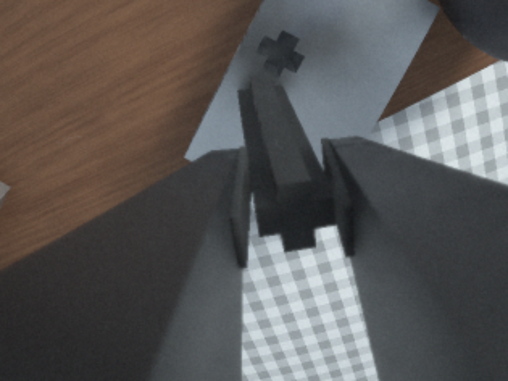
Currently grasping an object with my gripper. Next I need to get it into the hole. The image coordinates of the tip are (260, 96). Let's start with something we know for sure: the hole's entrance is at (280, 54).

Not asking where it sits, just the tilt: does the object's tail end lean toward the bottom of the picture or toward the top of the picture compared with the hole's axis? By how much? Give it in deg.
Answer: 3 degrees down
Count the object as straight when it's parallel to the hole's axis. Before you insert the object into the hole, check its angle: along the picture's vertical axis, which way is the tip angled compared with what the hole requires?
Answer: Up
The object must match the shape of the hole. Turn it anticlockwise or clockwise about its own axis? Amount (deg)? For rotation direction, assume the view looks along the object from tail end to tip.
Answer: 33 degrees clockwise
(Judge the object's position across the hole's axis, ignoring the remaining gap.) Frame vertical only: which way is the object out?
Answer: Toward the bottom
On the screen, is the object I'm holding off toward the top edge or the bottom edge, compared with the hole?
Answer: bottom
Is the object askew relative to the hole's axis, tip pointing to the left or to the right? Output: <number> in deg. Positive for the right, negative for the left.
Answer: -5
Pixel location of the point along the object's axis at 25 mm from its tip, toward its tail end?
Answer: (268, 123)
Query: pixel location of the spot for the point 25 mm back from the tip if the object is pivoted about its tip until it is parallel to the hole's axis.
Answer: (260, 119)
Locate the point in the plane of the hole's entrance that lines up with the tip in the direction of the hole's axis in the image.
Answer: (260, 92)
